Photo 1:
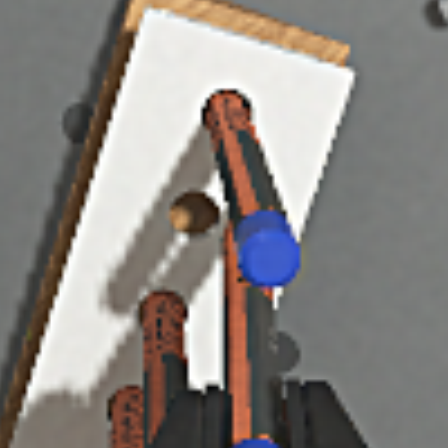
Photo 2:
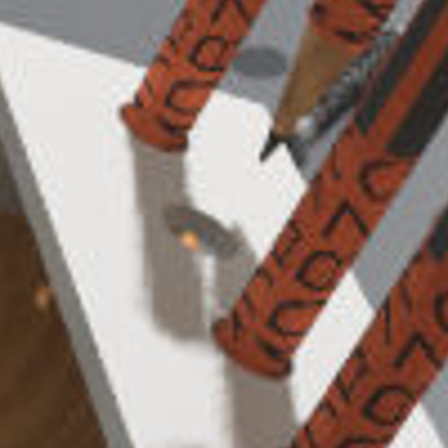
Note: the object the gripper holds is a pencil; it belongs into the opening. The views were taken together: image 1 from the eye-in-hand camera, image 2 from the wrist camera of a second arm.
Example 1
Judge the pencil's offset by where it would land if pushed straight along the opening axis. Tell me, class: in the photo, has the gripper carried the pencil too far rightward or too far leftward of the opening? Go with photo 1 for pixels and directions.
It has carried it too far rightward.
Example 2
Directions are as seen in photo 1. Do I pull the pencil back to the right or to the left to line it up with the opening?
left
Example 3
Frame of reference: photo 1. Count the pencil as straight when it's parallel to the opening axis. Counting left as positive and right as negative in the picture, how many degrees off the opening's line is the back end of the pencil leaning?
3.6°
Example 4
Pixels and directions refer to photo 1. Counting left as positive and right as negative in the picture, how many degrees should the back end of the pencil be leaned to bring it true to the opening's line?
-3.6°
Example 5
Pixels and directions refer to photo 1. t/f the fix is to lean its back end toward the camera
true
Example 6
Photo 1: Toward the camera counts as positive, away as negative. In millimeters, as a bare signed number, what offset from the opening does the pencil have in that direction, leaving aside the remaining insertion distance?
2.9
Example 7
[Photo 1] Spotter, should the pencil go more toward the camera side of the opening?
No
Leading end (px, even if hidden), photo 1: [241, 201]
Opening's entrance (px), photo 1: [194, 215]
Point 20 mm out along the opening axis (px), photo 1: [199, 250]
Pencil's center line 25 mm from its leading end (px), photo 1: [244, 251]
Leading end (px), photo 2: [261, 161]
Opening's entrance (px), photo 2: [200, 230]
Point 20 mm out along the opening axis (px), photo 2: [289, 80]
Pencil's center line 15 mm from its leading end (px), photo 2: [325, 53]
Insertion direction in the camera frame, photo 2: [-0.45, 0.80, 0.41]
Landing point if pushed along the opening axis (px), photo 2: [233, 208]
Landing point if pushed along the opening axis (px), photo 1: [239, 191]
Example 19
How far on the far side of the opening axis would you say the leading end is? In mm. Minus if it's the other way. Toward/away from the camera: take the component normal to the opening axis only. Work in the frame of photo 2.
9.1
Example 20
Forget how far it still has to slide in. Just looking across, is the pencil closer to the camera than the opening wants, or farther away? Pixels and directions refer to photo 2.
farther away
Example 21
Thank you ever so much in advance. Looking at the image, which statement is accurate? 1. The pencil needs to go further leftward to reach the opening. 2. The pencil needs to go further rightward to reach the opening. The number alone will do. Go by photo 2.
1
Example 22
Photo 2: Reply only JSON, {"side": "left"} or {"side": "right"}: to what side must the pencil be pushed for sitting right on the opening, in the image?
{"side": "left"}
